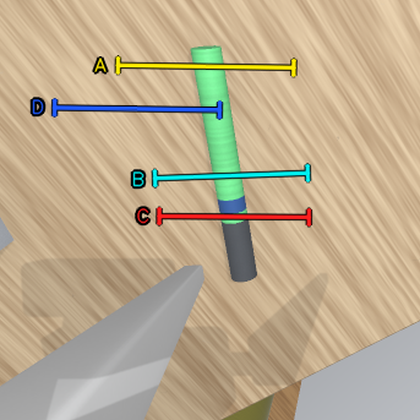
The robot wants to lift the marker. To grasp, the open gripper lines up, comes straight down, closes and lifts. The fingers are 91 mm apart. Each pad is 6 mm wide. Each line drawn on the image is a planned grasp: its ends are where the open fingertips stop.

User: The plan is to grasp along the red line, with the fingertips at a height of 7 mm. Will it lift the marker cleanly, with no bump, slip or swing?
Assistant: Yes.
